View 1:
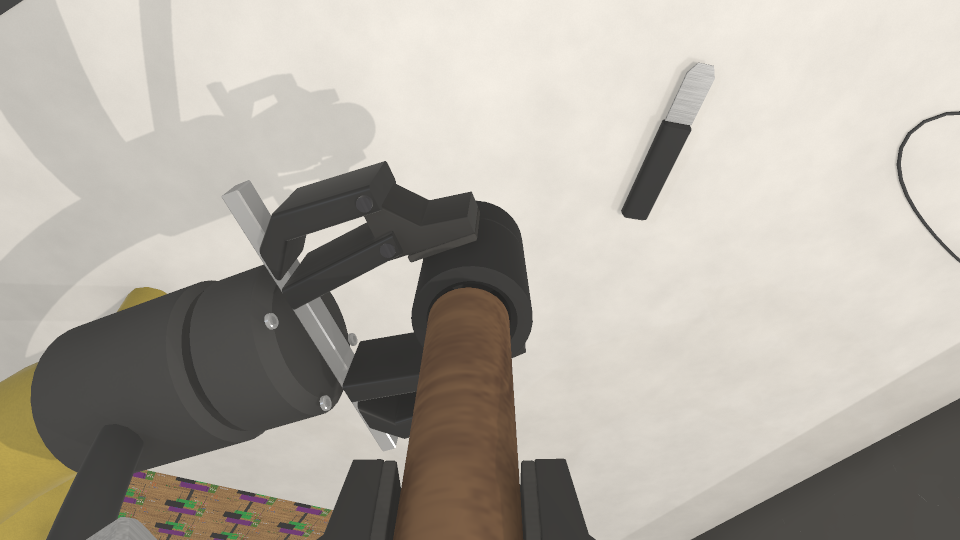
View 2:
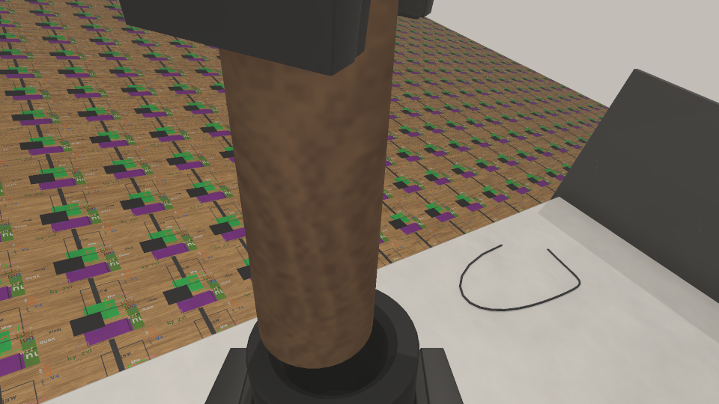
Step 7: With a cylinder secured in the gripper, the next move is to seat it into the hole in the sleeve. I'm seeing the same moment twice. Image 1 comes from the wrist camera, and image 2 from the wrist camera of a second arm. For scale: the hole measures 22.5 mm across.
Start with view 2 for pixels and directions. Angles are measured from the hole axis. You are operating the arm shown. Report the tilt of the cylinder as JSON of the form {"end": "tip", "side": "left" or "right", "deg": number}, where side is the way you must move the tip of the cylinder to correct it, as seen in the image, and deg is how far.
{"end": "tip", "side": "right", "deg": 2}
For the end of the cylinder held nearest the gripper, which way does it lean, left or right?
right
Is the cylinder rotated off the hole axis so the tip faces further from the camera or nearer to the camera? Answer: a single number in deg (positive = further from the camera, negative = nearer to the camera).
1
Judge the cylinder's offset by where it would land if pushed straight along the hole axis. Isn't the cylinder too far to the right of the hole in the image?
No
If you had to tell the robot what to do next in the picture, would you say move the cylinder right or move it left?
I'd say move it right.
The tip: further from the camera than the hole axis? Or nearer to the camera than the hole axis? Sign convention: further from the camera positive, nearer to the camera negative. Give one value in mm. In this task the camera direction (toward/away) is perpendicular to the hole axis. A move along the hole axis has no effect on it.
0.8
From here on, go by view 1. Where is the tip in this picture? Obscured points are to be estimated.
[468, 319]
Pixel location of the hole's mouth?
[471, 321]
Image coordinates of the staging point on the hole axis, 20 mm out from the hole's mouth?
[470, 363]
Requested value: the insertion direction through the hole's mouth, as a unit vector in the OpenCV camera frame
[0.01, -0.46, 0.89]
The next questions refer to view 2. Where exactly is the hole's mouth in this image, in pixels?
[333, 339]
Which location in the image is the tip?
[316, 323]
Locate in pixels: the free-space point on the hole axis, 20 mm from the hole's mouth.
[329, 263]
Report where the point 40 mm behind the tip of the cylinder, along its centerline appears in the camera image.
[311, 135]
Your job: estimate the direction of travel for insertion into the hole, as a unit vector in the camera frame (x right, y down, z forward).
[0.00, 0.85, 0.53]
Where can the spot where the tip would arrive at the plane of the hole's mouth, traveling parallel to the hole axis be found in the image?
[317, 337]
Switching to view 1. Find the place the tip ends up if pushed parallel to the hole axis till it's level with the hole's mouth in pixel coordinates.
[469, 311]
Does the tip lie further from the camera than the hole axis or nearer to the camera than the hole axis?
nearer
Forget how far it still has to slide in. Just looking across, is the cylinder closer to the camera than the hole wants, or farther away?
closer
